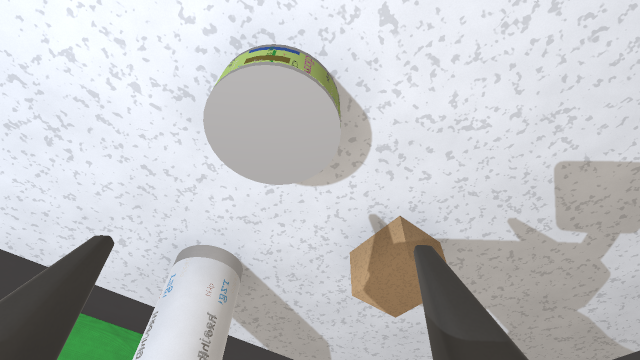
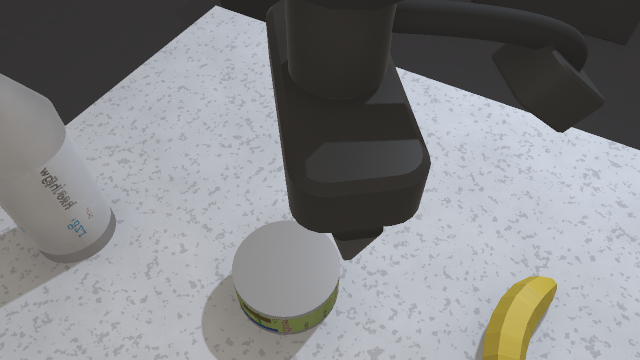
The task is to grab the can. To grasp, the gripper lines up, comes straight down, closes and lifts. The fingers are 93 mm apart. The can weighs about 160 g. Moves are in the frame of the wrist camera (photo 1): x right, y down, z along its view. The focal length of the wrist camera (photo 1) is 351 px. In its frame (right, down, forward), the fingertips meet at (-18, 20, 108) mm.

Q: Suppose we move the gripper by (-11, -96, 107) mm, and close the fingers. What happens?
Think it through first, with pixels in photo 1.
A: Open fingertips: (197, 54) and (348, 58)
Their height above the table: 8 mm
Way in: clear.
The fingers overlap it by 27 mm from their tips.
They meet a corner or a slope.
That's too steep for friction to hold.
Answer: It slips out as the fingers close.
